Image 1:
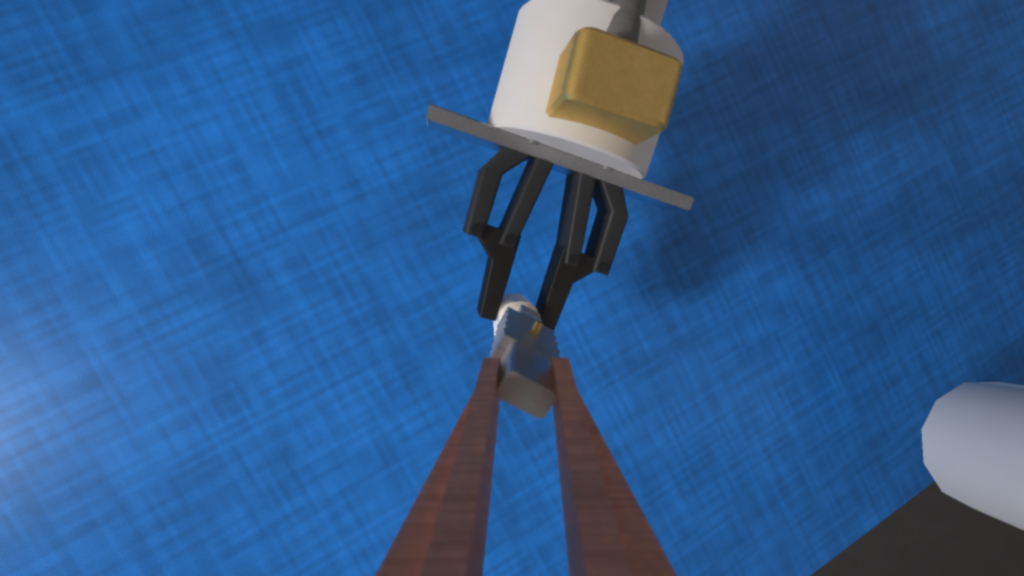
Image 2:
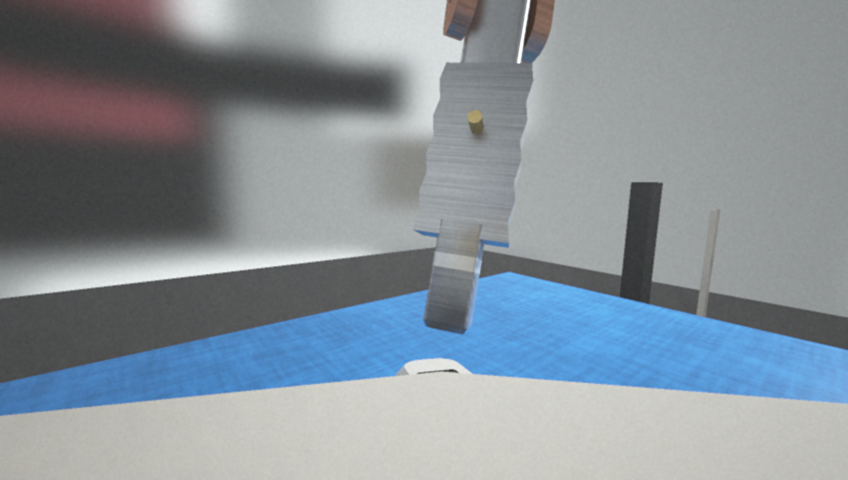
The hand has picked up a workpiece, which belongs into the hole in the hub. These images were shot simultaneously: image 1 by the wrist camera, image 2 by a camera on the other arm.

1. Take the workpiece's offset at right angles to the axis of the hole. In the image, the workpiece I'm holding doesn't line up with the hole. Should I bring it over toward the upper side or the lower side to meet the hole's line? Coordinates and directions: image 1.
lower
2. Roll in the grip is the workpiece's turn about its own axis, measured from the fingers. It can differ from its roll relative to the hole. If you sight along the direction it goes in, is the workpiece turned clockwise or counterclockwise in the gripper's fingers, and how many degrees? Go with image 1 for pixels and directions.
Clockwise, 29 degrees
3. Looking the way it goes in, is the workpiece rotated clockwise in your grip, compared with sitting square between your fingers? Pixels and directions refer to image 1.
Yes
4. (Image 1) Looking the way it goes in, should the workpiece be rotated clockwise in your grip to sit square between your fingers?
No
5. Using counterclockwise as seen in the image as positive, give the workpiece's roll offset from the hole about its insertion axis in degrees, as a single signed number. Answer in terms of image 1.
-29
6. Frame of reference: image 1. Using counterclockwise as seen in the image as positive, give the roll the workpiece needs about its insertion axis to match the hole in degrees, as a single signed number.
29
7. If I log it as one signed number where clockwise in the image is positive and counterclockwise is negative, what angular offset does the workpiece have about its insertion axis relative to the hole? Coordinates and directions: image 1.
29°
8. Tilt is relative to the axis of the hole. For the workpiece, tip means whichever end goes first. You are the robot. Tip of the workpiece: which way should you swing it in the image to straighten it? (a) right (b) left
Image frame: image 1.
b
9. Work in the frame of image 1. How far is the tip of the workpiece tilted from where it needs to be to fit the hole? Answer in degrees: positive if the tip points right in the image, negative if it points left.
+11°
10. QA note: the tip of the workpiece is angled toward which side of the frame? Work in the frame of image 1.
Right
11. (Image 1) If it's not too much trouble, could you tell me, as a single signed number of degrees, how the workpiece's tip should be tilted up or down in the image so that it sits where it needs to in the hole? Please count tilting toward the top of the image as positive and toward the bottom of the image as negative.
+2°
